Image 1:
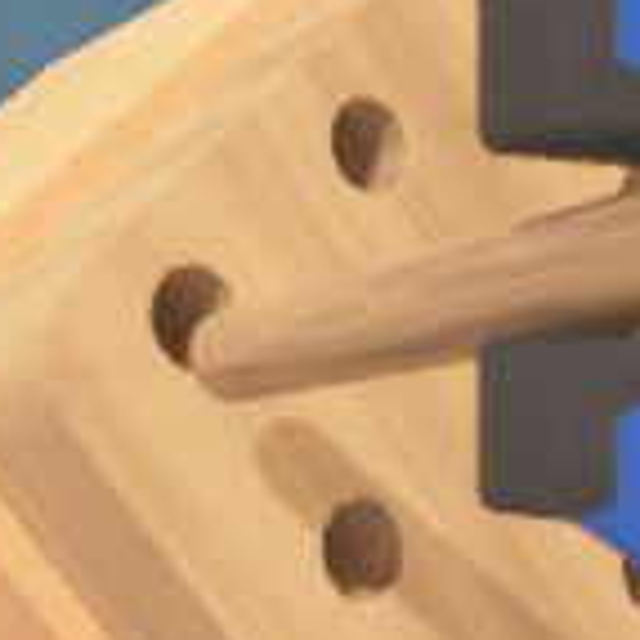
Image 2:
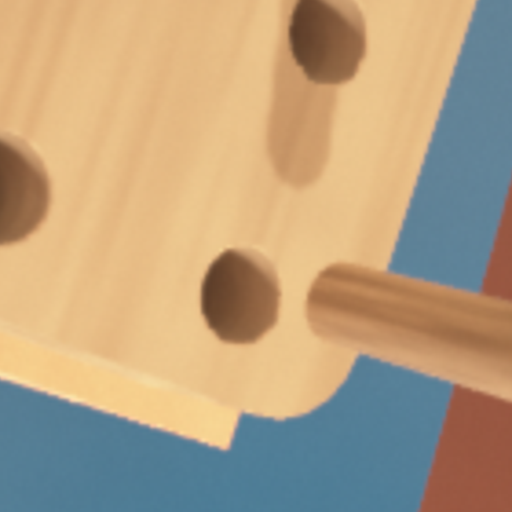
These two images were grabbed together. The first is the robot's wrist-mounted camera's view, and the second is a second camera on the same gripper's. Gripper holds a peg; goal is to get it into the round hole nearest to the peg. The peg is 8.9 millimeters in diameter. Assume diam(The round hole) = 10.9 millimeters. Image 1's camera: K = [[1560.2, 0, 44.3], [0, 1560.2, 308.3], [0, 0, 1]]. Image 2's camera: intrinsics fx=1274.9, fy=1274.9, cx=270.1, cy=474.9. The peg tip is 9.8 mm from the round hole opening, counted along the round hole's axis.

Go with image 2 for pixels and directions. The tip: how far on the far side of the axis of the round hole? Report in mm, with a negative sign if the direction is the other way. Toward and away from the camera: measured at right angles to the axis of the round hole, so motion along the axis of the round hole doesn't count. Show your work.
Image 2: tip at [337, 302], round hole at [242, 295]
Image 1: tip at [231, 356], round hole at [197, 317]
Let g be the gap along the axis, d the offset away from image 2's camera, and s the offset downward in image 2
s ≈ -0.6 mm
In image 2 it looks 10.3 mm out along the axis: 0.57 g + 0.82 d = 10.3
In image 1 it looks 2.3 mm out along the axis: 0.57 g - 0.62 d - 0.54 s = 2.3
Solving: g = 9.8 mm, d = 5.8 mm
Answer: 5.8
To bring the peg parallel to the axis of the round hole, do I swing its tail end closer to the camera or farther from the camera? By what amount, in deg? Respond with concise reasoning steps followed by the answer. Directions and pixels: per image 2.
If it were straight, the peg would be seen about 39° from end-on
It's seen about 42° from end-on
Its tail end leans 42 - 39 = 3° farther from the camera, so its tip points closer to the camera
Answer: Closer, 3 deg
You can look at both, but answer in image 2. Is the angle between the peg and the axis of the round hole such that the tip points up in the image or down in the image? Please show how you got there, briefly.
Tip at [337, 302]
20 mm back along its center line: [469, 339]
If it were straight, that would be at [466, 320]
The difference has a component of 18.7 px down in the image
At about 10.45 px/mm, that's 18.7 / 10.45 = 1.8 mm
Its tail end leans asin(1.8 / 20) = 5° that way, so its tip points up in the image
Answer: Up
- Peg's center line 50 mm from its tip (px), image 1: [612, 266]
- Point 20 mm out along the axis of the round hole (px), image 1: [322, 290]
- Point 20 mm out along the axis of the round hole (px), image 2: [355, 311]
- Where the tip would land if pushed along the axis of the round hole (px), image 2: [284, 295]
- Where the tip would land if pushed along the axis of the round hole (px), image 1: [174, 366]
